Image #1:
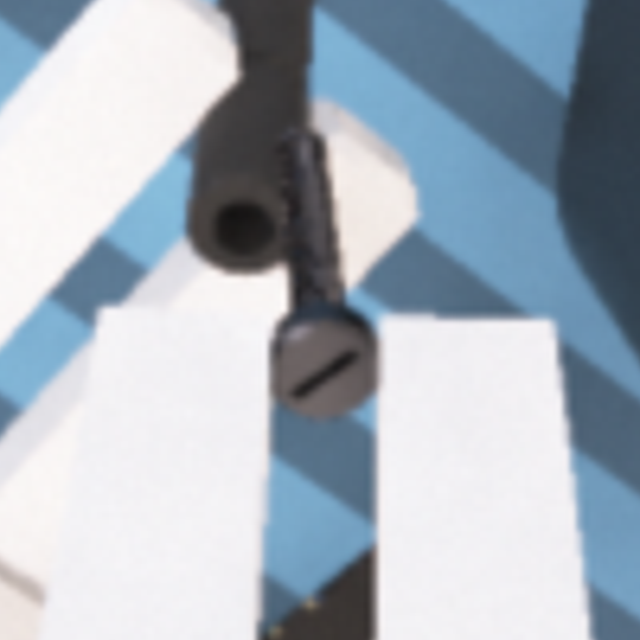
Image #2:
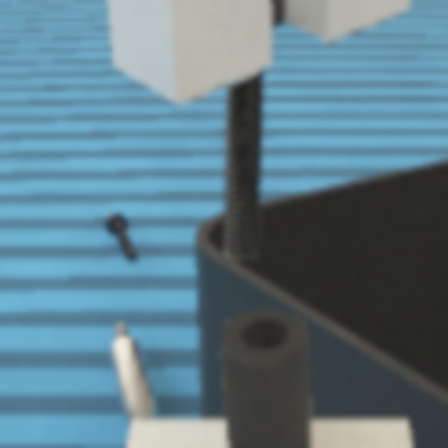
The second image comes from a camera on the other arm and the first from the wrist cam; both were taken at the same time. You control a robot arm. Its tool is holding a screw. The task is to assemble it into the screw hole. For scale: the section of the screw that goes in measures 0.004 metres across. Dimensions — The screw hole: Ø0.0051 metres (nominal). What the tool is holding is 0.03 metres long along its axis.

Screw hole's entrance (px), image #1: [243, 228]
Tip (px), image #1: [301, 148]
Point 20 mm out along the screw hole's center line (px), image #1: [229, 374]
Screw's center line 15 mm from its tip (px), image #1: [312, 252]
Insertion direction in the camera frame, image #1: [0.02, -0.45, 0.89]
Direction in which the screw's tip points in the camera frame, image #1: [-0.06, -0.45, 0.89]
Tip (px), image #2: [241, 253]
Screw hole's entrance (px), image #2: [264, 334]
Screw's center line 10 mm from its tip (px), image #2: [242, 171]
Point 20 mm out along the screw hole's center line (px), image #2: [258, 167]
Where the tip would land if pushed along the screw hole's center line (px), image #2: [242, 277]
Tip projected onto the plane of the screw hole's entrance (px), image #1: [303, 128]

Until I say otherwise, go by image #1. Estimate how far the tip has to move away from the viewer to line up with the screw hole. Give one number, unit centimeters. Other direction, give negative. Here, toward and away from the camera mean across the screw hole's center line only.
0.93

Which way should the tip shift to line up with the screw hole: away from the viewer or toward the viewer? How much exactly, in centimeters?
0.93 cm away

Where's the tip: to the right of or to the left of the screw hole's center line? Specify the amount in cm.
0.40 cm right

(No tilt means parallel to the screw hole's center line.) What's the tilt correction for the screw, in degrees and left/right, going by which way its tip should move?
4° right

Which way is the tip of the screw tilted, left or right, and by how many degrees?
Left, 4 degrees

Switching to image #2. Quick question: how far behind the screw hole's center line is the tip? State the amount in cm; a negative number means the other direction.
0.99

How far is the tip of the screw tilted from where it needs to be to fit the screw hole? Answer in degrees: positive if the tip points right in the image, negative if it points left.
-3°

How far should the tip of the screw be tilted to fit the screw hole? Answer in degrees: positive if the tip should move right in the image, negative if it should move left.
+3°
